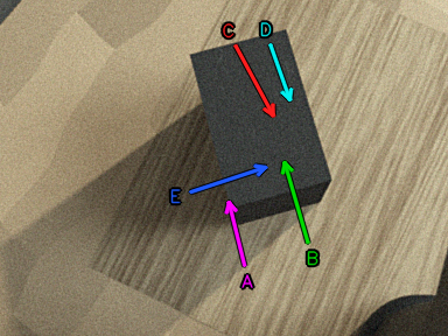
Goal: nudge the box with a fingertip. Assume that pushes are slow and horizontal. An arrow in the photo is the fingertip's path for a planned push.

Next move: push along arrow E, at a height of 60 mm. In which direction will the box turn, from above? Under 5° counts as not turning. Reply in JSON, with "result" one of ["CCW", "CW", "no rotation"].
{"result": "CCW"}
